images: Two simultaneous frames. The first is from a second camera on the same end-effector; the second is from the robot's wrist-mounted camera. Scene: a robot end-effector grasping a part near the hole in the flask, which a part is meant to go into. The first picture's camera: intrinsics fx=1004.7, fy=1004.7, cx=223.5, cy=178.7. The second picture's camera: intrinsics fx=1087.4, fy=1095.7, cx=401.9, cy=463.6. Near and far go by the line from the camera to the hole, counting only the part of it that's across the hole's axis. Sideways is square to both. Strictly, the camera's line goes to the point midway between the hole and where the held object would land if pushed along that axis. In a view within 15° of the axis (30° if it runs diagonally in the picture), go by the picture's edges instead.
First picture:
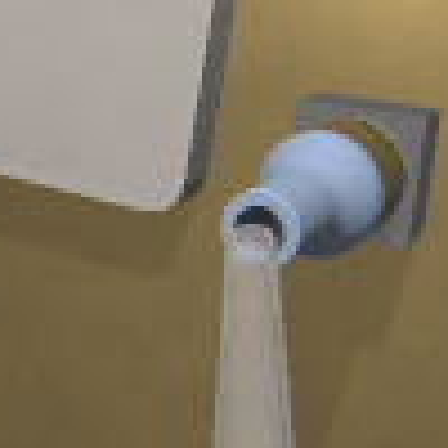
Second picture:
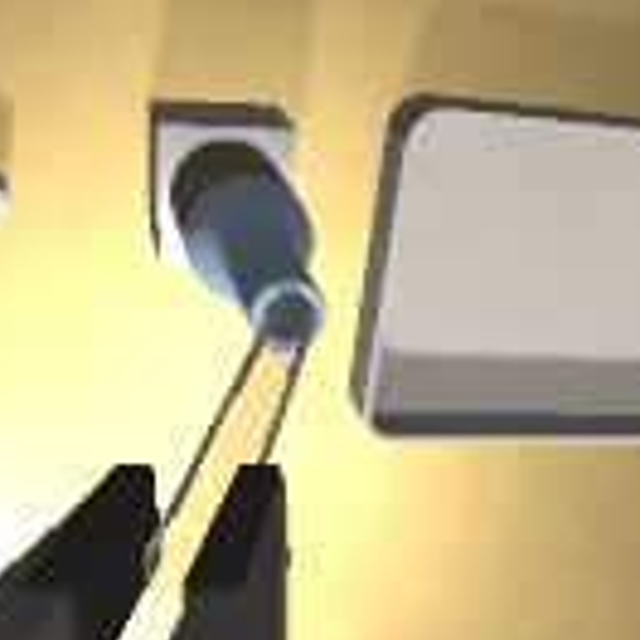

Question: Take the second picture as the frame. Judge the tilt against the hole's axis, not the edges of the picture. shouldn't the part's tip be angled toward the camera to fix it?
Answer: yes
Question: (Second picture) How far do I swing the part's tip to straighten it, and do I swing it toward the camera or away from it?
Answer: 14°, toward the camera
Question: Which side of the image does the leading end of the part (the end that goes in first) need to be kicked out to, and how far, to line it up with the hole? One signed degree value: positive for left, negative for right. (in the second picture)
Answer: 14°
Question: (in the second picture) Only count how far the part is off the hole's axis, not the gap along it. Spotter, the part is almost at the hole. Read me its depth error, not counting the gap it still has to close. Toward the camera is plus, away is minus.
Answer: +2 mm
